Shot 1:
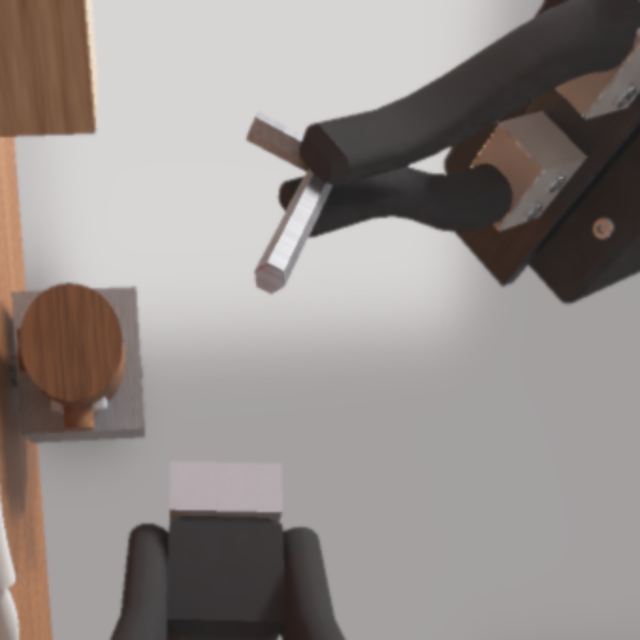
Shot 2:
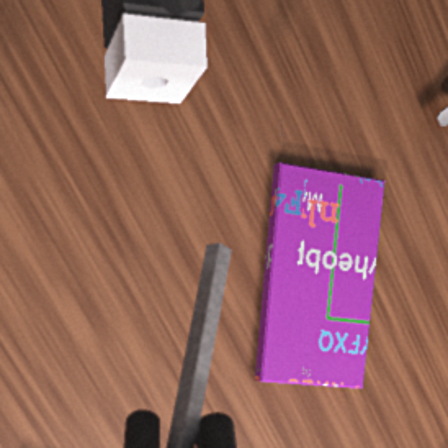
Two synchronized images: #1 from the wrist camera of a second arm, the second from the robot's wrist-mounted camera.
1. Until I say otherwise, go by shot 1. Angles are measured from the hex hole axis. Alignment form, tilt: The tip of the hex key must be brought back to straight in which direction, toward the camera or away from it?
The tip must be brought back 22° away from the camera.
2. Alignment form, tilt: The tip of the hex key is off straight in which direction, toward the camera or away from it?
The tip is off straight by 22° toward the camera.
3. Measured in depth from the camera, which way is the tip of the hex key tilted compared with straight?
Toward the camera
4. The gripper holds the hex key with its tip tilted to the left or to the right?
The tip is tilted to the left.
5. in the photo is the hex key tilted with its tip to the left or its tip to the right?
left
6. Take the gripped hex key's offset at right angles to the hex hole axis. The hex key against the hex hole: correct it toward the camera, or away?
away
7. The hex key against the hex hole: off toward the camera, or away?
toward the camera
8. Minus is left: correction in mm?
-7.0 mm
